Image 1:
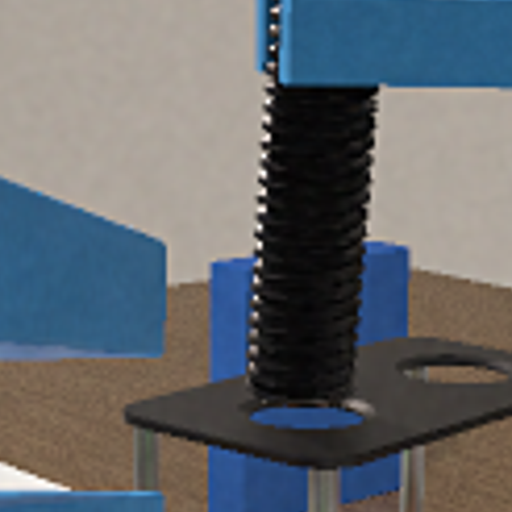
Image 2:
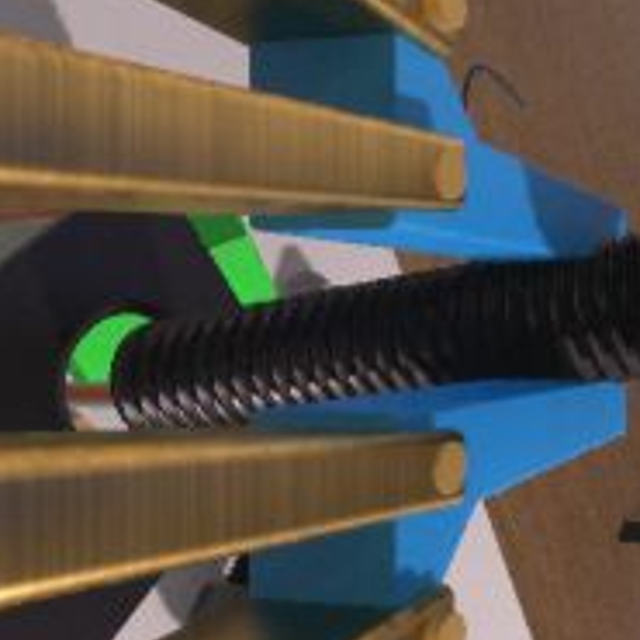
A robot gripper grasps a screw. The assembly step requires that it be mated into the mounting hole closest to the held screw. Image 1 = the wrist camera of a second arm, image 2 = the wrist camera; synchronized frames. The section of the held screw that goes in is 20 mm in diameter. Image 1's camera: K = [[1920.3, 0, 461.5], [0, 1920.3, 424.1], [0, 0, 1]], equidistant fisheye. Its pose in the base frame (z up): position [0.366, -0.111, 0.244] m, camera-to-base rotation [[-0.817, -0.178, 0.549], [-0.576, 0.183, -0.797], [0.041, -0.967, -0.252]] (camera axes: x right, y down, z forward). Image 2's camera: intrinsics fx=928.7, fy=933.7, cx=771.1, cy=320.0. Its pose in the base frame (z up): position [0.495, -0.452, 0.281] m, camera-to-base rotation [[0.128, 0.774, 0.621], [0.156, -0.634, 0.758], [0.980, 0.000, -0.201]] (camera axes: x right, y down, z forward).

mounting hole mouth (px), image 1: (306, 410)
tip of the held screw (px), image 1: (299, 389)
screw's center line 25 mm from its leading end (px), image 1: (309, 255)
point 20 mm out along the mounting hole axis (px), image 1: (309, 299)
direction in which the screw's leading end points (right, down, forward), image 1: [-0.10, 0.92, 0.38]
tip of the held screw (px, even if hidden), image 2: (165, 383)
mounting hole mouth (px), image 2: (135, 383)
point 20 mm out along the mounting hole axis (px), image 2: (250, 385)
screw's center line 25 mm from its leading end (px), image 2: (307, 360)
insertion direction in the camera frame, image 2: [-0.98, 0.00, 0.20]
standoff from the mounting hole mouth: 4 mm
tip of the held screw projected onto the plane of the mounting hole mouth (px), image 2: (143, 383)
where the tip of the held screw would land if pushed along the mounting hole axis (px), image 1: (298, 410)
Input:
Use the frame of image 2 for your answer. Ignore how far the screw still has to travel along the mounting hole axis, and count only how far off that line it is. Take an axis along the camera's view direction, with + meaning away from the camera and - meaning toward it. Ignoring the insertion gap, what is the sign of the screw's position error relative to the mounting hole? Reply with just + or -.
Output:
+
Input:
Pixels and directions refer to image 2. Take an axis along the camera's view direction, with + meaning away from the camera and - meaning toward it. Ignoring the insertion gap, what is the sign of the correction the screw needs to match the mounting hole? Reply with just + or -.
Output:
-
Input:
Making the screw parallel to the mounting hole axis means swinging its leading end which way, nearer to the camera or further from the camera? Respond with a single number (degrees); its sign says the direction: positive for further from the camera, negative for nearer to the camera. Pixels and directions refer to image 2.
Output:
-2
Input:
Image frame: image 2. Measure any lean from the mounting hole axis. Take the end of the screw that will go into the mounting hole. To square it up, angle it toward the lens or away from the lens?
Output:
Toward the lens
